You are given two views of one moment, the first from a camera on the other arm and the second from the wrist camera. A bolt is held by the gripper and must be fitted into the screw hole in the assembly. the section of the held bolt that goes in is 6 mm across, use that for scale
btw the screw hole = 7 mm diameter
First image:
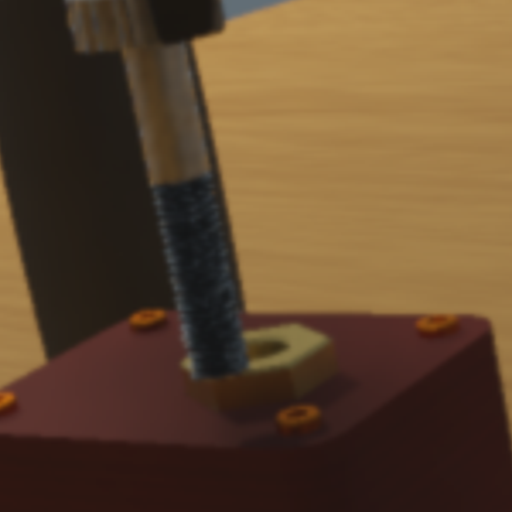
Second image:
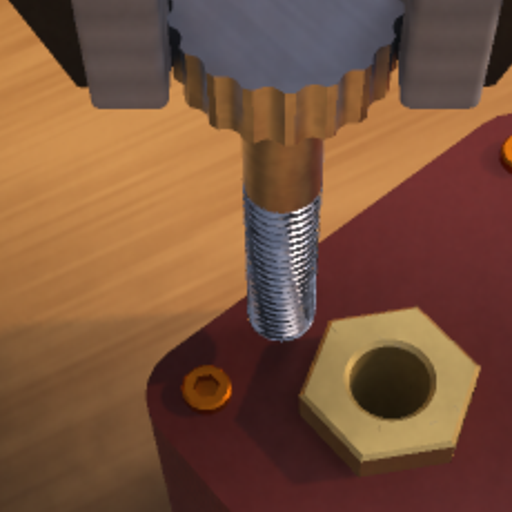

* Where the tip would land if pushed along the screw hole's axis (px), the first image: (224, 386)
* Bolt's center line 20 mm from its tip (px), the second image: (282, 179)
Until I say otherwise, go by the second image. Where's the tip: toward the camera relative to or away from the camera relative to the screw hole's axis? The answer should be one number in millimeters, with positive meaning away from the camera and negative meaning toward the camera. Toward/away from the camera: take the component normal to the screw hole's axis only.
+5
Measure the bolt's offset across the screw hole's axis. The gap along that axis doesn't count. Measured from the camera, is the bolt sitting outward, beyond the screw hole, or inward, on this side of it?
Outward
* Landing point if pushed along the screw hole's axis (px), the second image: (281, 322)
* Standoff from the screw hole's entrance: 1 mm
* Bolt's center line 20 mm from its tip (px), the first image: (180, 174)
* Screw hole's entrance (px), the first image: (255, 348)
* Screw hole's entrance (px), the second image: (390, 379)
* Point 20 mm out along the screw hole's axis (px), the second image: (409, 255)
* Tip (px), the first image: (221, 372)
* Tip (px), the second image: (281, 313)
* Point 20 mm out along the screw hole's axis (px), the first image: (217, 160)
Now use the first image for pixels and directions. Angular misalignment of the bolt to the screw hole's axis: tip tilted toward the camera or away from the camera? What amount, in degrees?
1° toward
